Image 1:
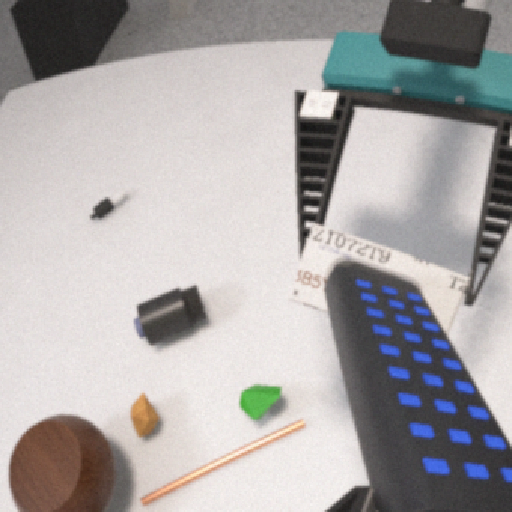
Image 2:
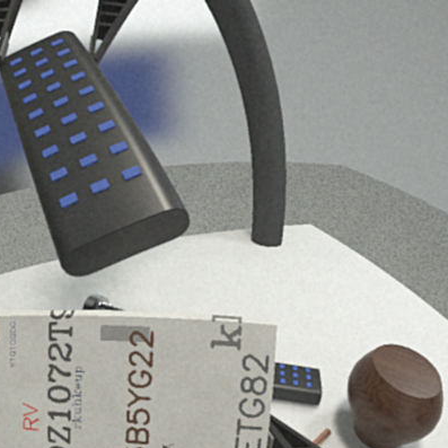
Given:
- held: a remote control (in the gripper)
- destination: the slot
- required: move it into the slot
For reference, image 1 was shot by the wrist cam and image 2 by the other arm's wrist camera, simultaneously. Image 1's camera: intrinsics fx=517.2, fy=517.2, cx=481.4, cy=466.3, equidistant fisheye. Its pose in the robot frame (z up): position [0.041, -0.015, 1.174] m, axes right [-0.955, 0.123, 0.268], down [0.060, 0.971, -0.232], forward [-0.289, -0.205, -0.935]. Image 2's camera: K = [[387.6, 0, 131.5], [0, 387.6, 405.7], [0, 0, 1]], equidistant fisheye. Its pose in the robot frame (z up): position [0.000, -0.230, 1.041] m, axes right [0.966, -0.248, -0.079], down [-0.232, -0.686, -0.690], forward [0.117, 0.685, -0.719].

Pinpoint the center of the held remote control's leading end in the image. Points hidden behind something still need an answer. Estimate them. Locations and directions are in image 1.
(373, 292)
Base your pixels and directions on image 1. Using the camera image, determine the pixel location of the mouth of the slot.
(372, 289)
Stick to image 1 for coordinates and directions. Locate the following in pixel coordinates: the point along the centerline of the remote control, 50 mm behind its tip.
(399, 356)
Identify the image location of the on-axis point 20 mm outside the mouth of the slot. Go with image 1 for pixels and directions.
(364, 290)
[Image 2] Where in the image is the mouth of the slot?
(136, 315)
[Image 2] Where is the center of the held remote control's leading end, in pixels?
(126, 244)
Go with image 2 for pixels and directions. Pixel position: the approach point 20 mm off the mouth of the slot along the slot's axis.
(139, 247)
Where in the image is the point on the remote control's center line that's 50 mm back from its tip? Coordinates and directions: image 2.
(79, 139)
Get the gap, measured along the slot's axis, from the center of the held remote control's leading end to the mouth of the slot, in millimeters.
20.8 mm
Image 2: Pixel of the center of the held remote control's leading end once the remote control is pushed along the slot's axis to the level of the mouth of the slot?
(123, 314)
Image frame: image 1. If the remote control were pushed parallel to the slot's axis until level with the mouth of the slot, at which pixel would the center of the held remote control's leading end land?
(380, 291)
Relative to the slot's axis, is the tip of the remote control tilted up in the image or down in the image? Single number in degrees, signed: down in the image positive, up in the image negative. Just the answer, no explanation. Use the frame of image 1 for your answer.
-23
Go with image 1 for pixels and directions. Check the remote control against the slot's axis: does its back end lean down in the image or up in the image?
down
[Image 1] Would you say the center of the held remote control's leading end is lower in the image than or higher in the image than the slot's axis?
lower
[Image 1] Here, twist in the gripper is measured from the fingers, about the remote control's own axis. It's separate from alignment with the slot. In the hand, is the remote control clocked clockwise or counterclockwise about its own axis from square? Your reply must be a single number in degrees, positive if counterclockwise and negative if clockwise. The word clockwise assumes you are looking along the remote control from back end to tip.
-25
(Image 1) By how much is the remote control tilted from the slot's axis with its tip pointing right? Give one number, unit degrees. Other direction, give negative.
-17
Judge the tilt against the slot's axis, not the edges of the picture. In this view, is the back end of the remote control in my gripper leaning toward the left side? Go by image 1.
No
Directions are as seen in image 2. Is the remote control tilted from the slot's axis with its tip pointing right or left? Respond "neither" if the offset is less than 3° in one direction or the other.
right
